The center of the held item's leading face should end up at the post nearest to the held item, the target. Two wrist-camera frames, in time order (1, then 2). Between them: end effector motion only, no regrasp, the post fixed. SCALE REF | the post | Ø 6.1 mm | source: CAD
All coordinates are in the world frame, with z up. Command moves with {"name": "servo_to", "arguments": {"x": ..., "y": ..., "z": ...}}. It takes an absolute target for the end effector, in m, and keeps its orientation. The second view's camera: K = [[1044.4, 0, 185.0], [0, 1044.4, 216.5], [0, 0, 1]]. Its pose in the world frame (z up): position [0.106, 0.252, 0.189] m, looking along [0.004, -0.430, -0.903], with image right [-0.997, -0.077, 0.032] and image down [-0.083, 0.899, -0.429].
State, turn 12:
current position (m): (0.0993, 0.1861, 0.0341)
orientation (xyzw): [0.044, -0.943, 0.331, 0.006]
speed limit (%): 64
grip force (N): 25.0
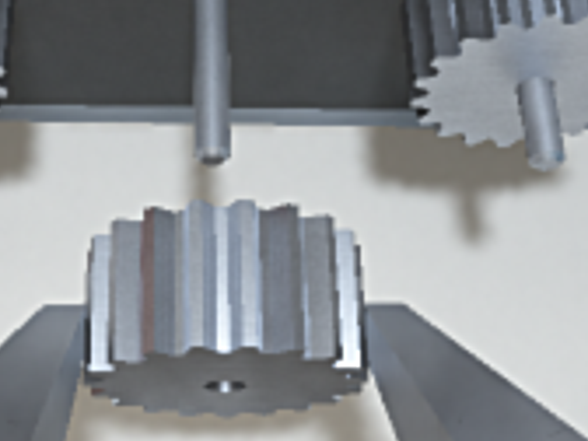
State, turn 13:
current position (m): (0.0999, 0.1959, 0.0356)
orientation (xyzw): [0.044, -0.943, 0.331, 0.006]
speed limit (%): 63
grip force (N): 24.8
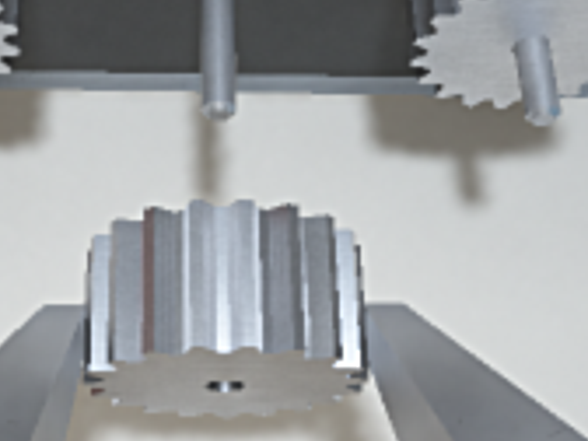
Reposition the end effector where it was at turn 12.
{"name": "servo_to", "arguments": {"x": 0.0993, "y": 0.1861, "z": 0.0341}}
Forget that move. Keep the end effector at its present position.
{"name": "servo_to", "arguments": {"x": 0.0999, "y": 0.1959, "z": 0.0356}}
